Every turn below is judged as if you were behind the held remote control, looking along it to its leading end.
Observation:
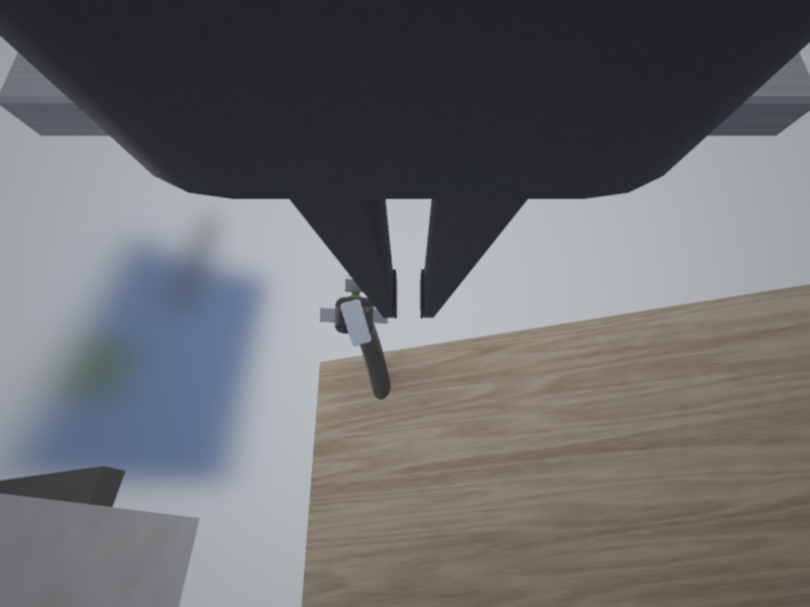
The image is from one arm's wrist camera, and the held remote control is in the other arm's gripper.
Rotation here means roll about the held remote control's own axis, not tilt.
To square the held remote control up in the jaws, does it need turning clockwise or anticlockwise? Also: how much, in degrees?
18 degrees anticlockwise
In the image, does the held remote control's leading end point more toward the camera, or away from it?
Toward
